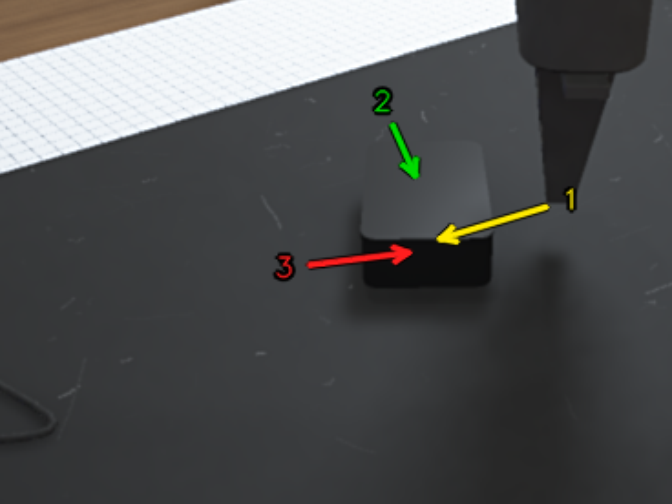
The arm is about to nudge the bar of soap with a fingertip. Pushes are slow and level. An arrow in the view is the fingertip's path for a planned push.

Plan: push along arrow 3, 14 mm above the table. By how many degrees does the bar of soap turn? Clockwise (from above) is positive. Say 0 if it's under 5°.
-23
